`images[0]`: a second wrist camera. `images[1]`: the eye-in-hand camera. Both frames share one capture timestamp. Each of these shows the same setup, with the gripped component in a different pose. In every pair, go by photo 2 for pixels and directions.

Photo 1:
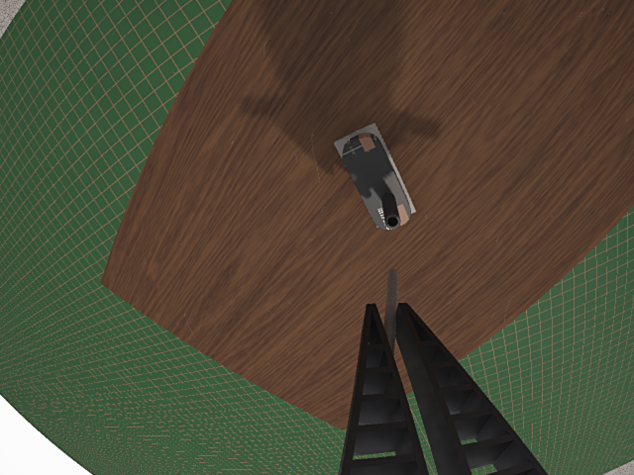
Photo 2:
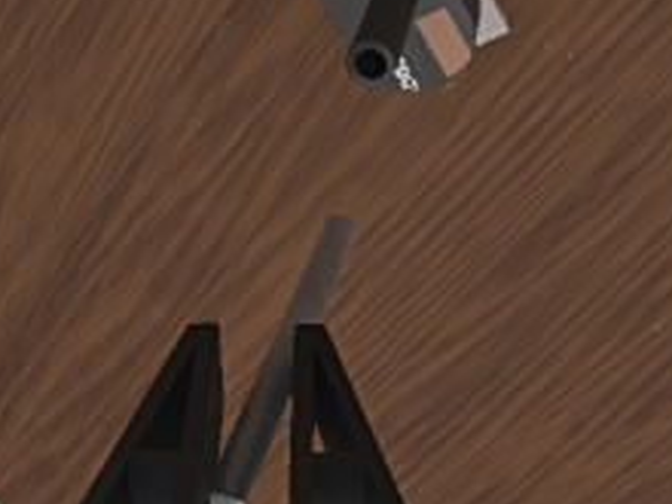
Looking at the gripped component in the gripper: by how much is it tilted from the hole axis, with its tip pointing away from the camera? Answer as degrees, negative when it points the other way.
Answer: -6
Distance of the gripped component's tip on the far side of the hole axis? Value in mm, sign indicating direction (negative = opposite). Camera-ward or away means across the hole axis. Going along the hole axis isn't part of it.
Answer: 14.4
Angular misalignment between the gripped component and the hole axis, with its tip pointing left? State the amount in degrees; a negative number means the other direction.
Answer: -3
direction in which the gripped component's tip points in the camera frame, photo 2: [0.27, -0.57, 0.78]

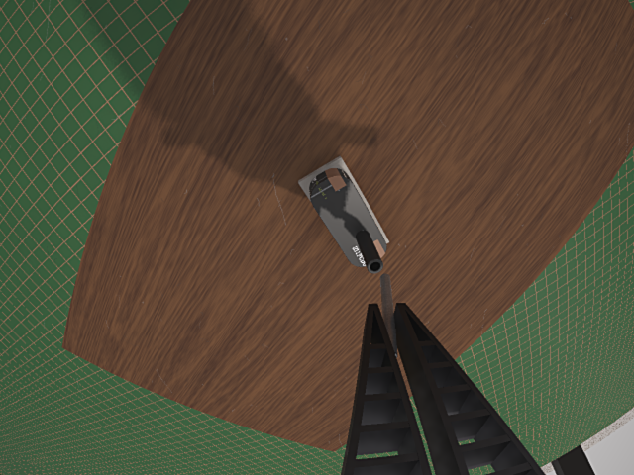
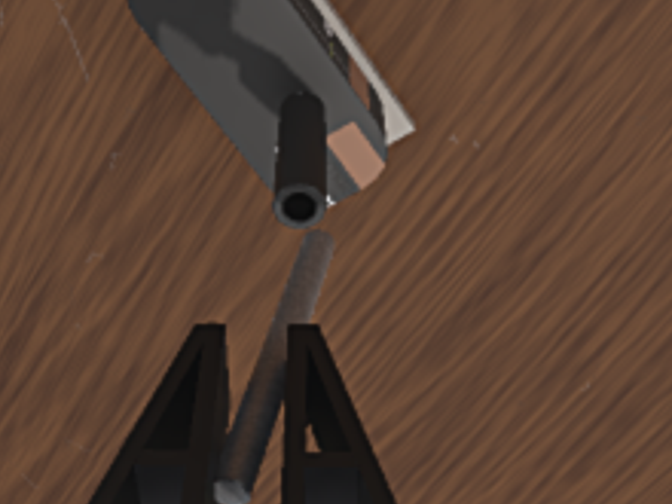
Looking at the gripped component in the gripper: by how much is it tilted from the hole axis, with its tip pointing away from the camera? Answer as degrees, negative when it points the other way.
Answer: 0
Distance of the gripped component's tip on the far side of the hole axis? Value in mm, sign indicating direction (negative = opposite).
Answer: 0.9
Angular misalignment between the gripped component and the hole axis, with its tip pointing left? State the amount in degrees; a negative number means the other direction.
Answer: -11
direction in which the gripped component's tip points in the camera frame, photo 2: [0.19, -0.49, 0.85]

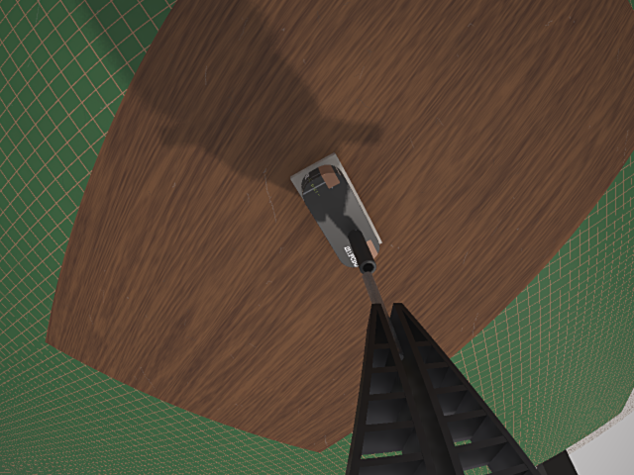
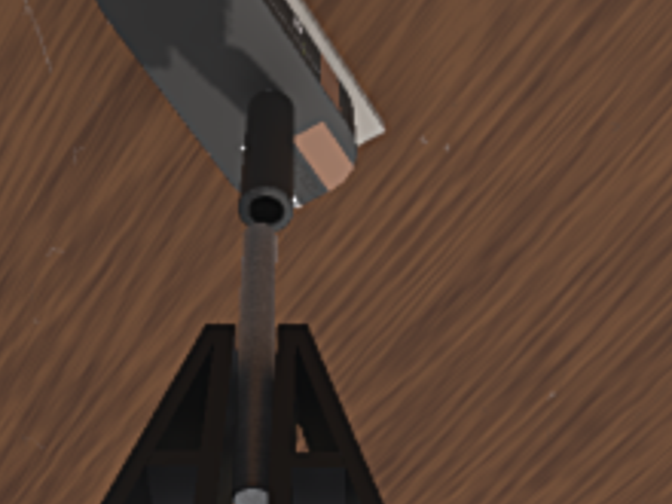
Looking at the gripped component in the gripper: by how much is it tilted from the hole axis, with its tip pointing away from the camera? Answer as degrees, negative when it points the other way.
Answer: -1
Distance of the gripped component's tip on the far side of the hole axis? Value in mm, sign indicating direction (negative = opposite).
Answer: 2.6
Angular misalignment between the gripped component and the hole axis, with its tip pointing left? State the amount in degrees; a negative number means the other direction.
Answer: 1
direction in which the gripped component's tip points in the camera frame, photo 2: [-0.03, -0.52, 0.85]

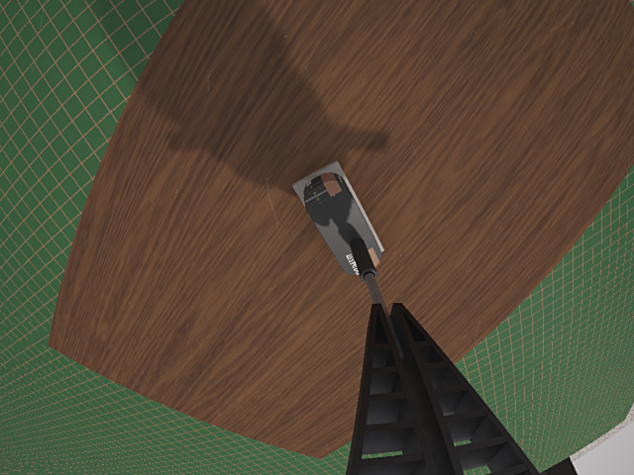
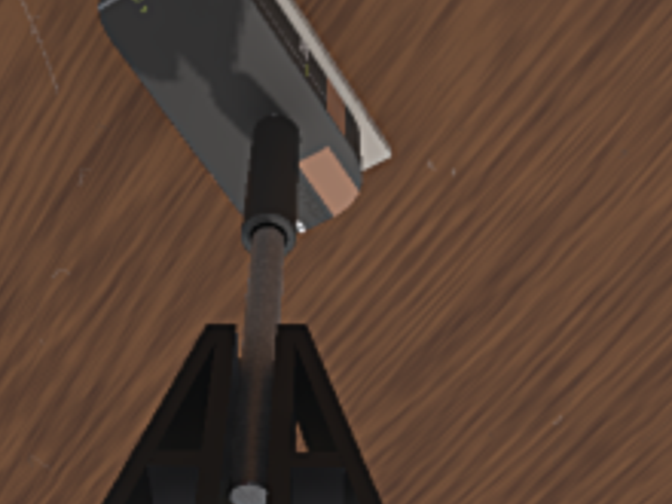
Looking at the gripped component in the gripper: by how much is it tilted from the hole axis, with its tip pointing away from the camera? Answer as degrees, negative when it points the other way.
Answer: 0
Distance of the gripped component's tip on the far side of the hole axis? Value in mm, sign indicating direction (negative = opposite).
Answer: 0.0
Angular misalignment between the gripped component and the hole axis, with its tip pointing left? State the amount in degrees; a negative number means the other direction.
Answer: 0
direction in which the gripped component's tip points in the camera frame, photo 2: [0.00, -0.50, 0.87]

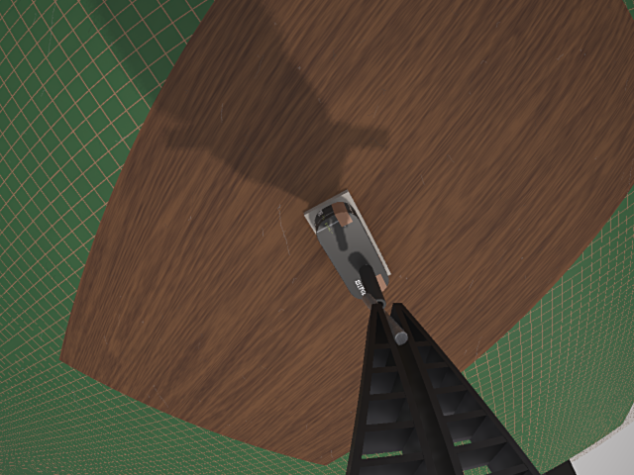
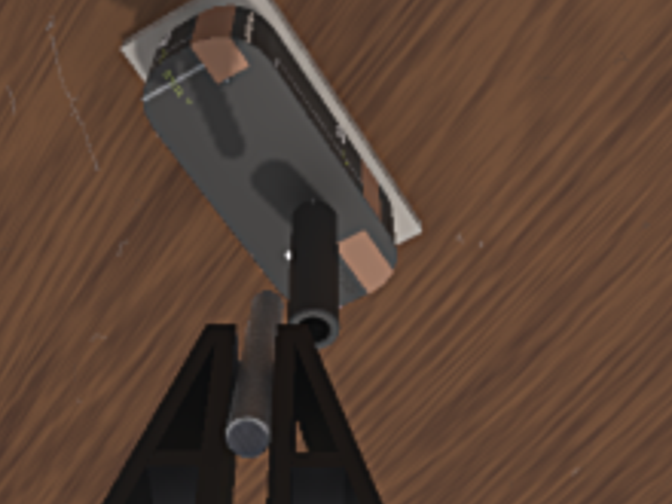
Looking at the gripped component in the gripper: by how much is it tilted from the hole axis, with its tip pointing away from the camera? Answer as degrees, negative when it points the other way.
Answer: 21
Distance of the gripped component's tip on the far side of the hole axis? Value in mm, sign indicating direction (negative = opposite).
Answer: -6.1
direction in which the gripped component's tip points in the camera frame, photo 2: [-0.01, -0.15, 0.99]
